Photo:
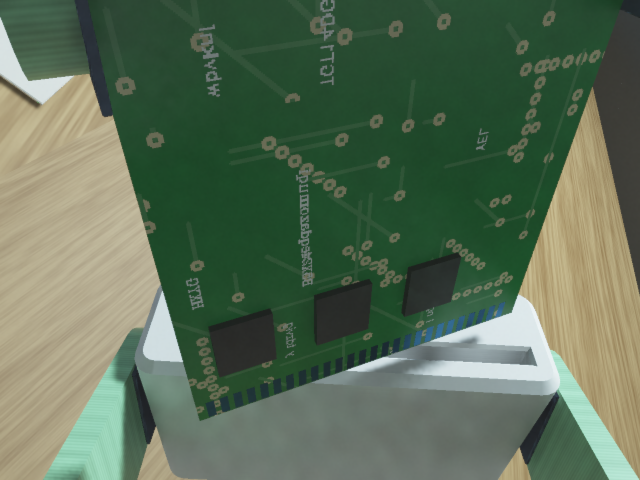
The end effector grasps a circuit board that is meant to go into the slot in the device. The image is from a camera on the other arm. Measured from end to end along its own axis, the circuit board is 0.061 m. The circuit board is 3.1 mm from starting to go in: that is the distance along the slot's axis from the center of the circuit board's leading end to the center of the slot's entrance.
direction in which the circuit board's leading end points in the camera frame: [0.01, 0.76, 0.65]
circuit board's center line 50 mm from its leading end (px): (398, 43)
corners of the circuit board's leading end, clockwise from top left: (202, 411), (502, 308), (507, 314), (205, 420)
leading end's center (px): (367, 358)
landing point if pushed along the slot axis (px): (365, 370)
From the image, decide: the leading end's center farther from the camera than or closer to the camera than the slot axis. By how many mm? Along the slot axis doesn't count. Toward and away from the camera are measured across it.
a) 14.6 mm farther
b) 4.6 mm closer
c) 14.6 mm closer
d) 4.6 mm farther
b
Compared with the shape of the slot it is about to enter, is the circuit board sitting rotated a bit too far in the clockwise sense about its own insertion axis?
No
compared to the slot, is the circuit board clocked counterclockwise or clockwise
counterclockwise
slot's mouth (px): (366, 347)
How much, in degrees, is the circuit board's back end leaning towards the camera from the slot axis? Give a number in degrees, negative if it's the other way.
-1
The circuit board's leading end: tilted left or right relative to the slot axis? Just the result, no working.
right
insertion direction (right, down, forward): [-0.04, 0.74, 0.68]
